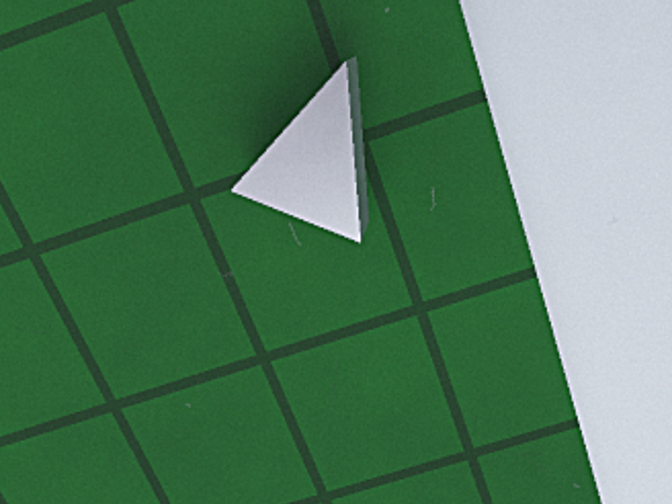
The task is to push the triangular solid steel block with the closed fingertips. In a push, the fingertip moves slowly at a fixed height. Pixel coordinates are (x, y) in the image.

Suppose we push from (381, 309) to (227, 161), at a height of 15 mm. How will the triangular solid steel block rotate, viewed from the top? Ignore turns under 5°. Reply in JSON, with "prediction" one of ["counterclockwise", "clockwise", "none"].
{"prediction": "clockwise"}
